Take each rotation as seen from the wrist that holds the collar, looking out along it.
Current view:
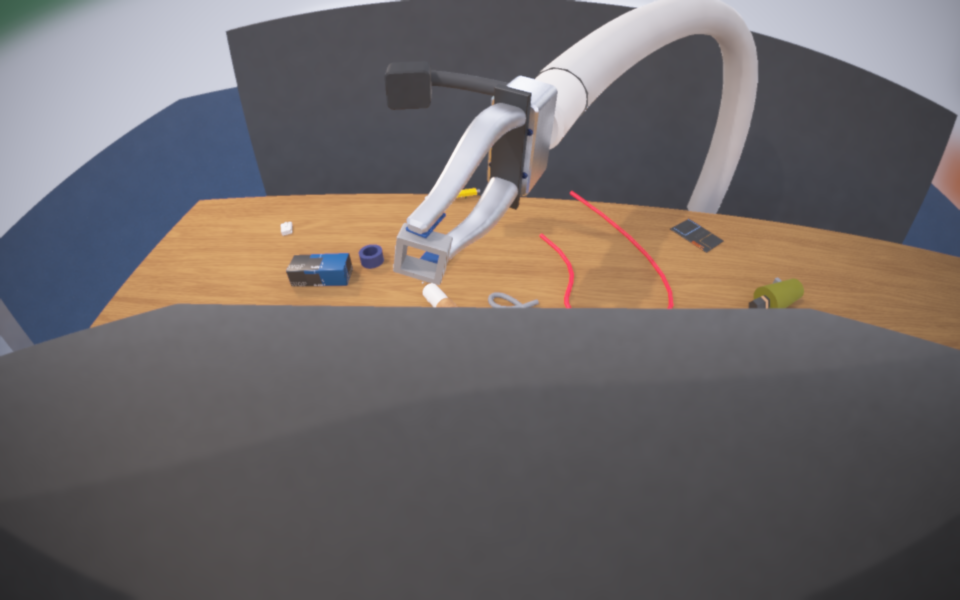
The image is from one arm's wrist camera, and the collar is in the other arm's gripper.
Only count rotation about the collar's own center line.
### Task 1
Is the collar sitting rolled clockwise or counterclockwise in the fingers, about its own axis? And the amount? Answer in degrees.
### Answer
11° counterclockwise

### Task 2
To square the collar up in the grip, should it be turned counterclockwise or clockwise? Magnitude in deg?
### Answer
11° clockwise
